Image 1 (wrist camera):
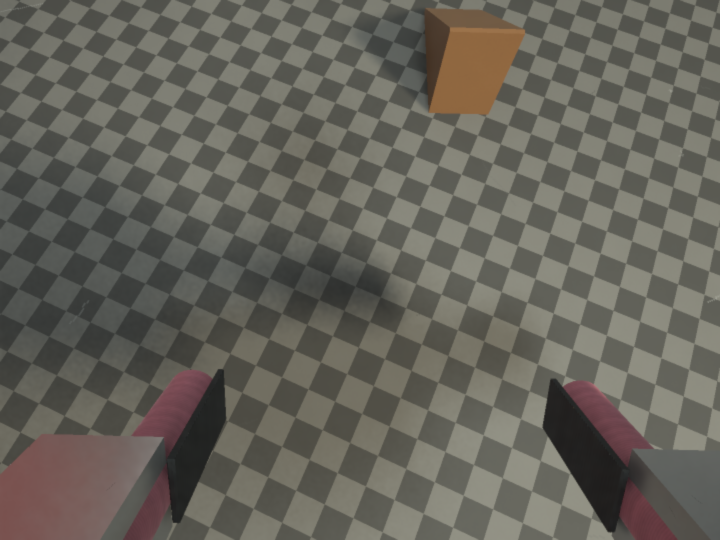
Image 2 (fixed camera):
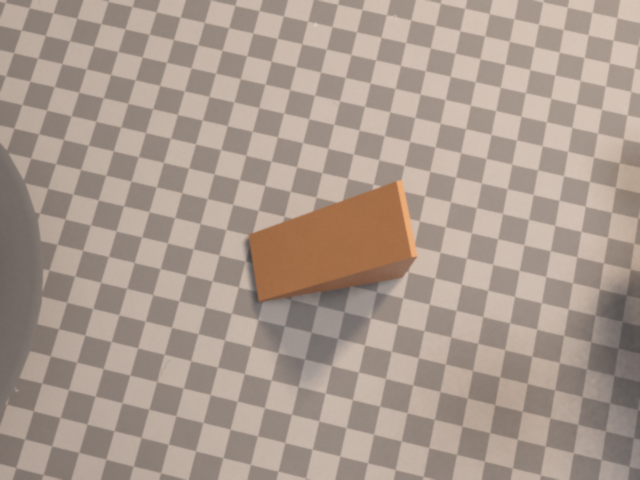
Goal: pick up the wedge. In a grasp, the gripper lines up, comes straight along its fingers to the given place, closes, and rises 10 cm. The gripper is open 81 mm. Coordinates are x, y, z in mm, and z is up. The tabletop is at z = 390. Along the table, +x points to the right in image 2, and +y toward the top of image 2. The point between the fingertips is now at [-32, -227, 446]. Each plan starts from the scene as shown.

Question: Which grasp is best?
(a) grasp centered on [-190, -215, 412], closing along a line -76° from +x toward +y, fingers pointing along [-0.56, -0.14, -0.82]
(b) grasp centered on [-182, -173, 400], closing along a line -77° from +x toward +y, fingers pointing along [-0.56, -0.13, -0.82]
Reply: (a)

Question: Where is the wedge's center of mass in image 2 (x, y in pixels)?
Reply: [347, 245]
